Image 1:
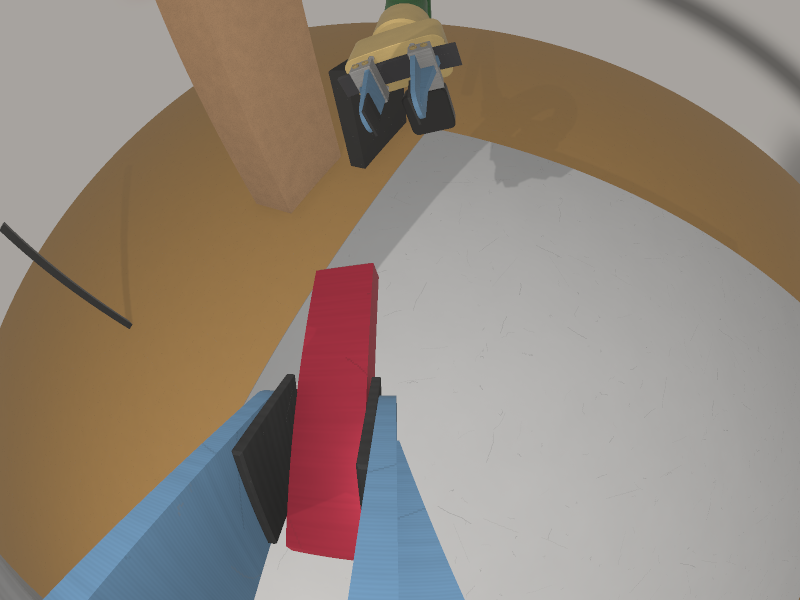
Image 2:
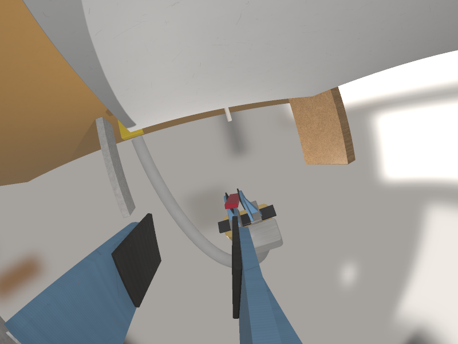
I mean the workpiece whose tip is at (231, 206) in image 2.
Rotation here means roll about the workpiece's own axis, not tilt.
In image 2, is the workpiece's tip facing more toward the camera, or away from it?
Toward
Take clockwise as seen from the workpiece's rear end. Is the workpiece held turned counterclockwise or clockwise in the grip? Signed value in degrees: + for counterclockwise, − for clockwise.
11
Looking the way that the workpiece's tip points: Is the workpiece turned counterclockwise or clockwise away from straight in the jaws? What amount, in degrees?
11° counterclockwise
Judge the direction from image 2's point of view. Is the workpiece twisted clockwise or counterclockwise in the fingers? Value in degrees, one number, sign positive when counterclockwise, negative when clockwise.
-11
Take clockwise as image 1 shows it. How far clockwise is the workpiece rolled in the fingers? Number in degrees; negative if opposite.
-11
